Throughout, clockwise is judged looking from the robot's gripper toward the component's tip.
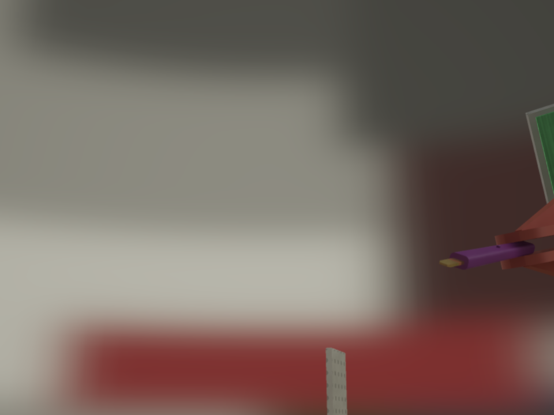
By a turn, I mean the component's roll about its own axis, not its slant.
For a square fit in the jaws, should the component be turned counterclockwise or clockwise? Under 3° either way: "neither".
clockwise
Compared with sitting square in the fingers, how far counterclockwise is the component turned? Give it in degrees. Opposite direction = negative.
27
